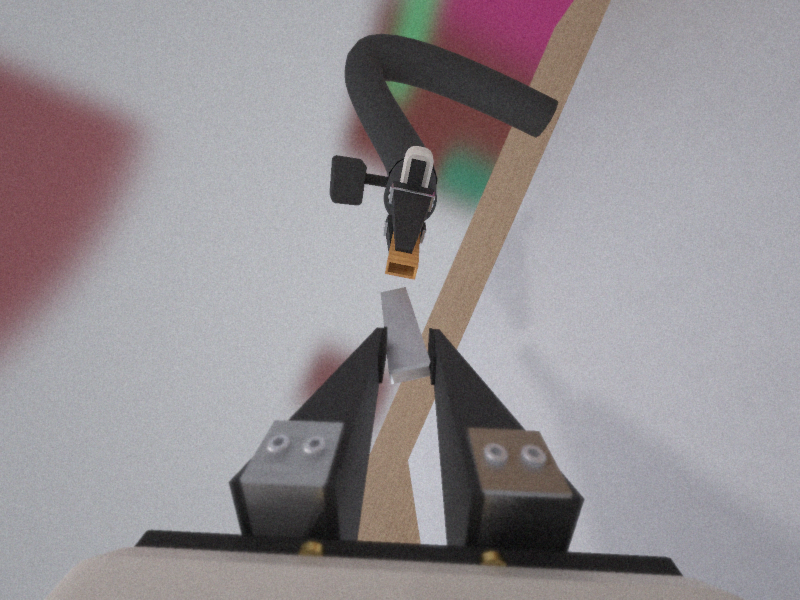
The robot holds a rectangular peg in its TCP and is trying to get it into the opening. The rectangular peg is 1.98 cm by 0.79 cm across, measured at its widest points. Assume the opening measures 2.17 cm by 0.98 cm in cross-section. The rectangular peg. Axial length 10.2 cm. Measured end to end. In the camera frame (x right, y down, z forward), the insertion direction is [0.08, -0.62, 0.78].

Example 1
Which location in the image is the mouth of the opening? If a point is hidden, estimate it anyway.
x=401, y=270
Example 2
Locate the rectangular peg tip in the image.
x=394, y=293
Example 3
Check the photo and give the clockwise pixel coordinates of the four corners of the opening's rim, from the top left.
x=389, y=262, x=415, y=267, x=412, y=277, x=387, y=272
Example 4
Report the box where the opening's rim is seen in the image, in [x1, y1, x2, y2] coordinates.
[387, 262, 415, 277]
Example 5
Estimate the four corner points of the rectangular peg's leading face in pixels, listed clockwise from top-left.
x=382, y=292, x=404, y=288, x=405, y=294, x=383, y=299
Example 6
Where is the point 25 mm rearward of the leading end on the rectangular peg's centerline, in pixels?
x=396, y=306
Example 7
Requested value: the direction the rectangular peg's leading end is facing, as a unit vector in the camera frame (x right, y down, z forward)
[-0.10, -0.39, 0.92]
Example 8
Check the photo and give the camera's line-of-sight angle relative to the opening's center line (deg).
33.3
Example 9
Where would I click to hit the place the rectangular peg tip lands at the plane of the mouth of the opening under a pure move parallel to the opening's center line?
x=396, y=275
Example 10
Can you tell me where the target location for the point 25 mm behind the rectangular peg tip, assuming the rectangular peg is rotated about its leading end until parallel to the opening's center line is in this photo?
x=390, y=315
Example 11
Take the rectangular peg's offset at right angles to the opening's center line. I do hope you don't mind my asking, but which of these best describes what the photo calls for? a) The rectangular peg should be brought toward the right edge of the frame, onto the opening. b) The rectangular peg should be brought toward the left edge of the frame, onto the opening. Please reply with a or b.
a
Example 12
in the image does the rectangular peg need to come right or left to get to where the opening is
right
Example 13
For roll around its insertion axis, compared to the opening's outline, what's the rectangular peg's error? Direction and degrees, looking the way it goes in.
Counterclockwise 21.3°
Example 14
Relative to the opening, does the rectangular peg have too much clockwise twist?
No.
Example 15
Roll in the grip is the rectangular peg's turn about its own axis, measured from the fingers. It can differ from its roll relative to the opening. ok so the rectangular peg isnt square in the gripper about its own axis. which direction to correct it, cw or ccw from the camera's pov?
cw
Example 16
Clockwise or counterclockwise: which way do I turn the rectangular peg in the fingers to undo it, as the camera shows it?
clockwise
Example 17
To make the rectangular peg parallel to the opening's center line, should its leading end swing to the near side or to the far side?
near side
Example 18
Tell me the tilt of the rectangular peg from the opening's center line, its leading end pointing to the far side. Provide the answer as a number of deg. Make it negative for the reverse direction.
+17.1
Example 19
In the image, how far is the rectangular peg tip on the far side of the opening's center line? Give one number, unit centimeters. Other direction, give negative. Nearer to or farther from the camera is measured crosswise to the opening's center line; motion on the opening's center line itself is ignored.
+0.6
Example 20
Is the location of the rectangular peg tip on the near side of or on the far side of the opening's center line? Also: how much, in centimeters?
0.6 cm to the far side
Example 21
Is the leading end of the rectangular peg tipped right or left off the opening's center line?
left
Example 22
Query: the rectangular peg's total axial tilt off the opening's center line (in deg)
18.8
